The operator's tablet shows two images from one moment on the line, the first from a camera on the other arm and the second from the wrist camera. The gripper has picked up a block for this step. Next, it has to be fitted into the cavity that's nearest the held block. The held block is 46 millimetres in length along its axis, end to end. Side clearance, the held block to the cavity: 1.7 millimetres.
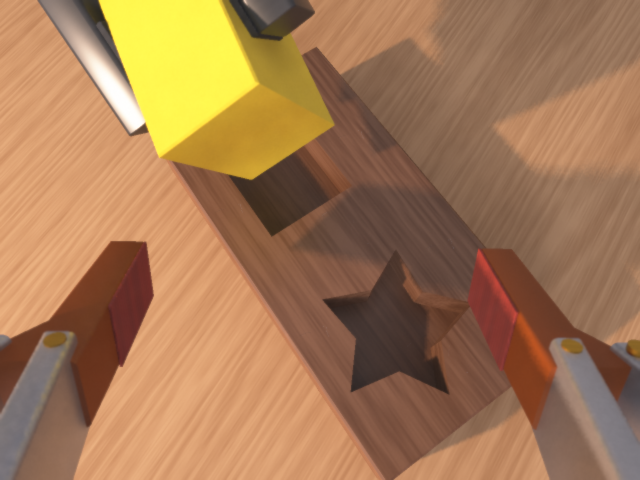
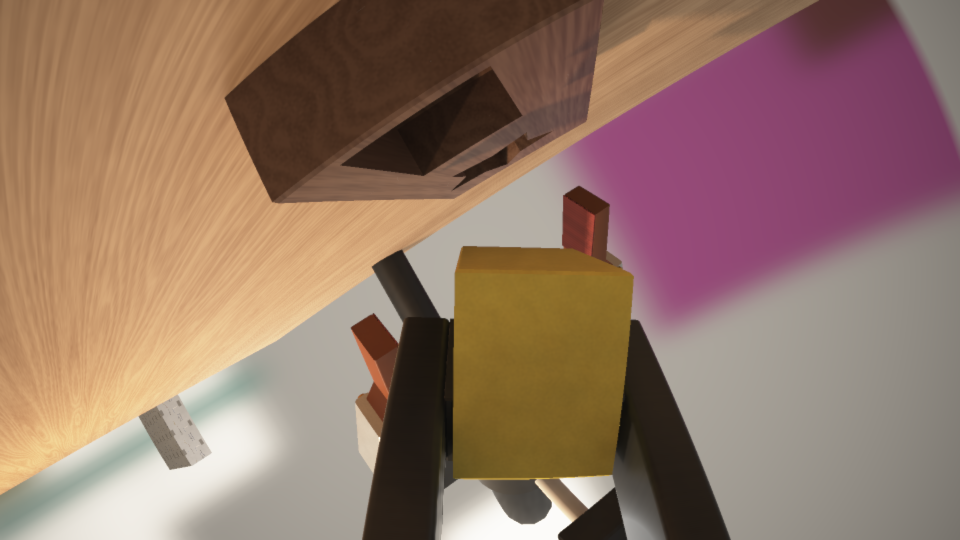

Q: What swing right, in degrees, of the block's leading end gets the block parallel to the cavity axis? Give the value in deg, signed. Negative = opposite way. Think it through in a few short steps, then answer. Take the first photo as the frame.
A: Leading end at [260, 83]
30 mm back along its center line: [206, 53]
If it were straight, that would be at [250, 20]
The difference has a component of 49.4 px left
At about 3.41 px/mm, that's 49.4 / 3.41 = 14.5 mm
Its tail end leans asin(14.5 / 30) = 29° that way, so its leading end points right
Final answer: -29
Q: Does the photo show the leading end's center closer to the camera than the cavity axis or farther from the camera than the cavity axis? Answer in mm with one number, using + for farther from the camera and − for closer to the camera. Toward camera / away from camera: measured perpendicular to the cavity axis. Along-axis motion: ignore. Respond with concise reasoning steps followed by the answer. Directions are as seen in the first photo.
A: The first photo: leading end at [260, 83], cavity at [271, 155]
The second photo: leading end at [529, 256], cavity at [448, 134]
Let g be the gap along the axis, d the offset away from the first photo's camera, and s the offset to the right in the first photo
s ≈ 0.5 mm
In the first photo it looks 24.8 mm out along the axis: 0.49 g + 0.87 d = 24.8
In the second photo it looks 36.2 mm out along the axis: 0.97 g - 0.24 d + 0.07 s = 36.2
Solving: g = 38.9 mm, d = 6.6 mm
Final answer: 6.6
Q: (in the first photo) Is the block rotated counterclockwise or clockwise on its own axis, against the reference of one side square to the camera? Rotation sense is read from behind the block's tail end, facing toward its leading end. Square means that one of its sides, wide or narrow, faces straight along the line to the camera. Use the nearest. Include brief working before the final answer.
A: Across its leading end, its midline runs from [224, 110] to [299, 54]
Square to the camera, that would run from [239, 127] to [283, 38]
So it's rolled about 32° clockwise
Final answer: clockwise
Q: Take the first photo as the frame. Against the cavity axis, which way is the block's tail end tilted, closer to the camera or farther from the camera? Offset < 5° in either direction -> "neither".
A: closer
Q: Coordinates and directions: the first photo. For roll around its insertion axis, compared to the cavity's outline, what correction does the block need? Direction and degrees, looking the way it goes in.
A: Counterclockwise 13°
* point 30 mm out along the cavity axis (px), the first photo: [264, 114]
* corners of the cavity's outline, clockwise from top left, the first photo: [193, 125], [270, 82], [352, 185], [271, 236]
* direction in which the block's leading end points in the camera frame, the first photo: [0.43, 0.03, 0.90]
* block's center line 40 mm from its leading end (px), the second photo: [522, 404]
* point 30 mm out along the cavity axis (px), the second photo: [504, 230]
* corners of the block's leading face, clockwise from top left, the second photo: [463, 245], [572, 248], [630, 272], [458, 268]
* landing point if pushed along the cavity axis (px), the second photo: [453, 124]
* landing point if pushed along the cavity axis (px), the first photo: [270, 141]
